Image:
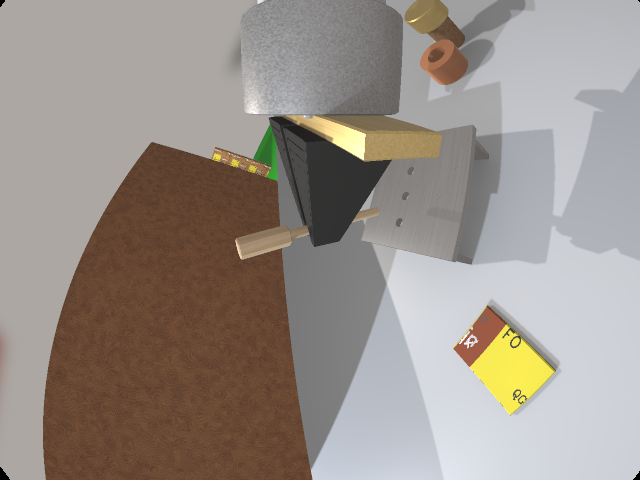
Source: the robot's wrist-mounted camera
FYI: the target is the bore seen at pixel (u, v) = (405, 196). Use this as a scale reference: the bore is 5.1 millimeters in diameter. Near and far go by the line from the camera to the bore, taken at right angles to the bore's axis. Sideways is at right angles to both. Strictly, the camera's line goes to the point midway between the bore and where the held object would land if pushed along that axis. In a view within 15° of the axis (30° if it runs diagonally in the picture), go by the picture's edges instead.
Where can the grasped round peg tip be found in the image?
[376, 211]

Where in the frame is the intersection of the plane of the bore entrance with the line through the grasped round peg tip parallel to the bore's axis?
[398, 220]

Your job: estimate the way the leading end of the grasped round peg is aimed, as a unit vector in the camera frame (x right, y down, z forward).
[0.87, -0.26, 0.42]

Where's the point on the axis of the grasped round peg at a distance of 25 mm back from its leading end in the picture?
[336, 222]

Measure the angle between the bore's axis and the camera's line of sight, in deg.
46°

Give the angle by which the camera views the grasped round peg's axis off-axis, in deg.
51°

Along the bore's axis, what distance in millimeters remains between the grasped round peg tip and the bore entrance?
17 mm
